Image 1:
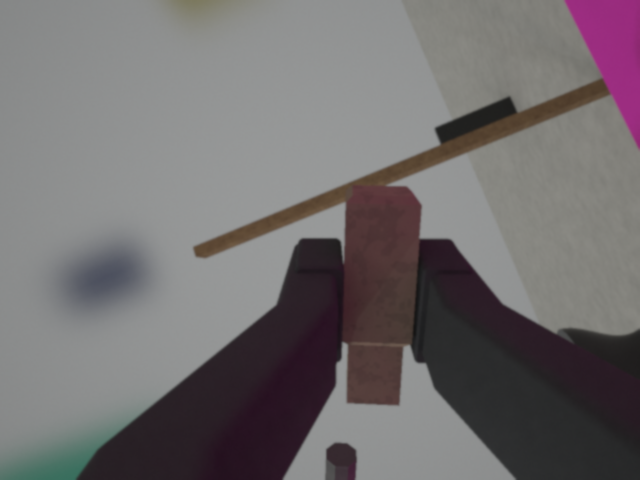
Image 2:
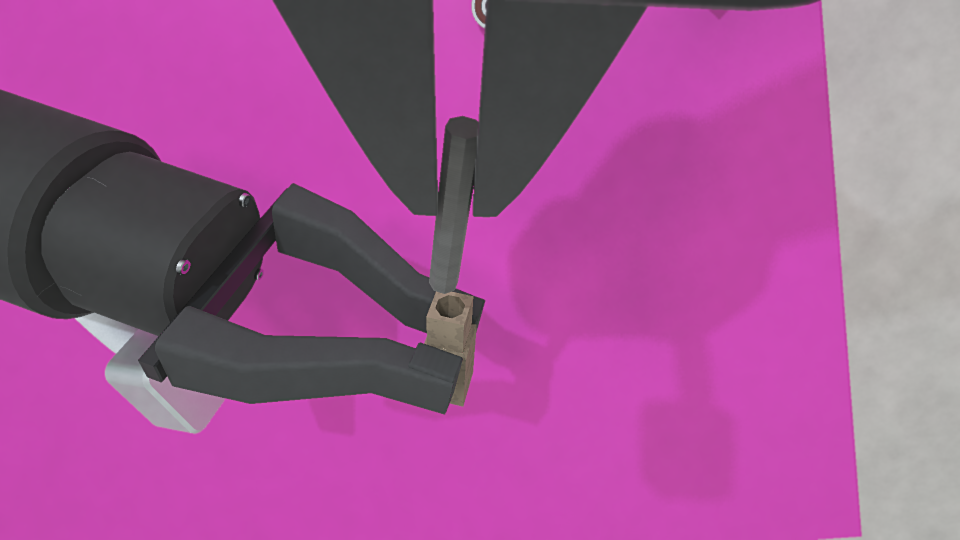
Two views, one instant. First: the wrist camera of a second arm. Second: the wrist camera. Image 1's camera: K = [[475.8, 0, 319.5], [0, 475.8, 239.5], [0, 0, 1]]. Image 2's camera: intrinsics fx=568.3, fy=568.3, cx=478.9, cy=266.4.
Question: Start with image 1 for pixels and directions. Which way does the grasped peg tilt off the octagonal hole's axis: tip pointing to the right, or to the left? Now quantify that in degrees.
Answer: 1.1° right

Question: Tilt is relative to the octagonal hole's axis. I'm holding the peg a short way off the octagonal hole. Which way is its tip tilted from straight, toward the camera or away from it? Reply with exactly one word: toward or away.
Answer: toward

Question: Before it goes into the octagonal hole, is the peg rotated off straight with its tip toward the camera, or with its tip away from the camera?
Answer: It's rotated with its tip toward the camera.

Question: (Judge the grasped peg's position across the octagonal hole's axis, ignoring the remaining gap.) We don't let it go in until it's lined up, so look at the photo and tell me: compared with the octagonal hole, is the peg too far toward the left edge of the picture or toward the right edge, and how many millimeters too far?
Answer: Toward the left edge, 6.8 mm
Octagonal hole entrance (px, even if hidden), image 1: (371, 389)
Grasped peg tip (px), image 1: (341, 454)
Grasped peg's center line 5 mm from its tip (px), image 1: (340, 469)
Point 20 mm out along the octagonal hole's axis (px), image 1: (368, 458)
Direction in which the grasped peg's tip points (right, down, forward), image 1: [0.02, -0.93, -0.36]
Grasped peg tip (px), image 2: (443, 282)
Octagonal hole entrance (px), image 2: (450, 306)
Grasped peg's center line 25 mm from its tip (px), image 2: (451, 220)
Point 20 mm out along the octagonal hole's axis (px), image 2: (450, 263)
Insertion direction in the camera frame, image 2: [-0.05, 0.68, 0.73]
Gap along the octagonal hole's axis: 18.9 mm
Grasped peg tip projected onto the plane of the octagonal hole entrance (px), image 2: (443, 322)
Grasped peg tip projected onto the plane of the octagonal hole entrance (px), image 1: (343, 388)

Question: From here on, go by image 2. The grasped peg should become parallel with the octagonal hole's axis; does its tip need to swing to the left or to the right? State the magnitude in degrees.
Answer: 4.7° right

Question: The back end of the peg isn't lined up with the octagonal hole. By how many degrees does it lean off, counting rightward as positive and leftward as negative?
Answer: +4.7°
